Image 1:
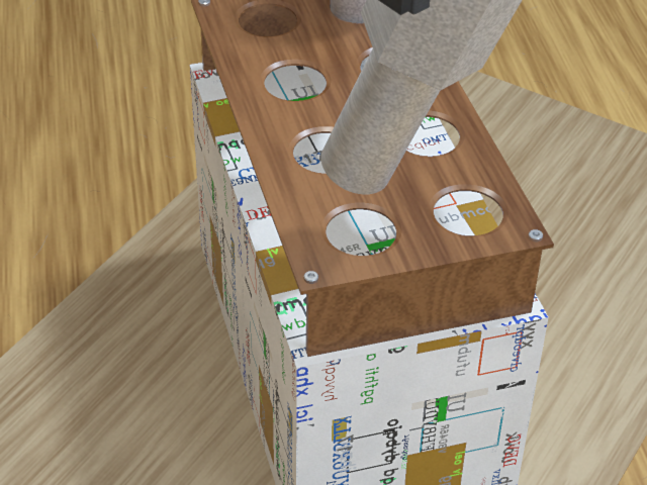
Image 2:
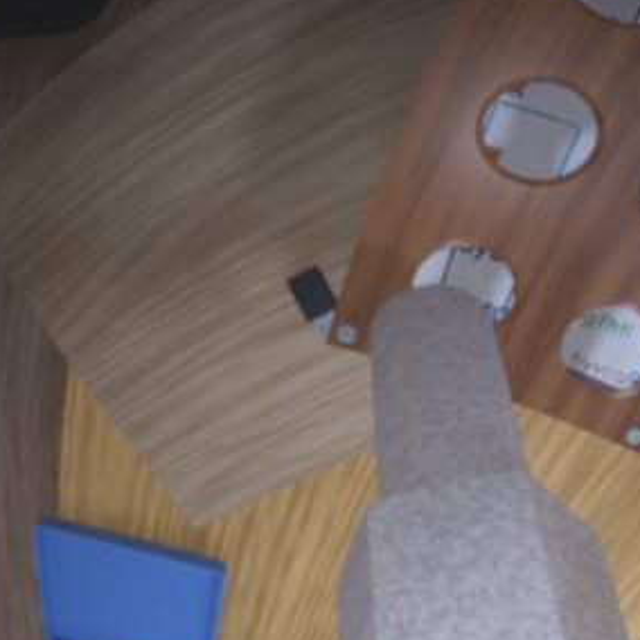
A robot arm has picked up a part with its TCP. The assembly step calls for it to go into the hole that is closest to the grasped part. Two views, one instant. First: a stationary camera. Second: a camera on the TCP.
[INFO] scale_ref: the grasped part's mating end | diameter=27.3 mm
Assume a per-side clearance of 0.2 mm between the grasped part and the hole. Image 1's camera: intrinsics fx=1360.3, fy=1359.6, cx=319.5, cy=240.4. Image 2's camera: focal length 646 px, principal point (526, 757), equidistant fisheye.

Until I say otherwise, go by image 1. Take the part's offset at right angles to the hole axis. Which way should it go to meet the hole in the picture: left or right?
Right
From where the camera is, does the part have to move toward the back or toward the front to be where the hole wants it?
back
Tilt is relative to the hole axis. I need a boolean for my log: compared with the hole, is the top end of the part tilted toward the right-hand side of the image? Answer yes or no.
yes
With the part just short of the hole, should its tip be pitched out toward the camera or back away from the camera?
Out toward the camera
